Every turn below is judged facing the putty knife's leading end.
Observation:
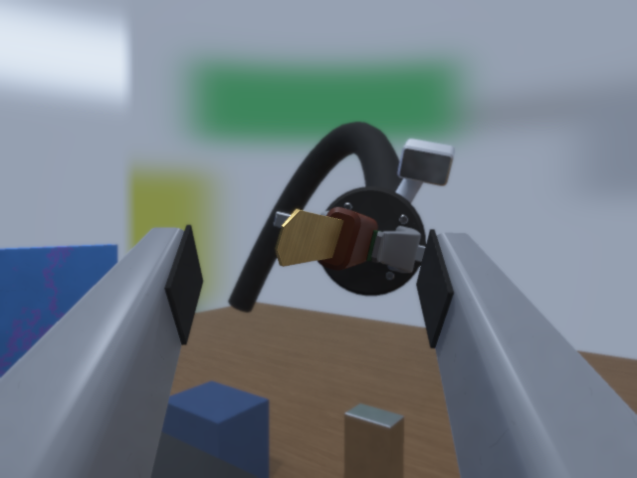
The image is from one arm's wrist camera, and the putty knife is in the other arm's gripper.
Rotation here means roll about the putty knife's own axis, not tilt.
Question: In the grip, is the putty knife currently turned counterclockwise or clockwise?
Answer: Clockwise
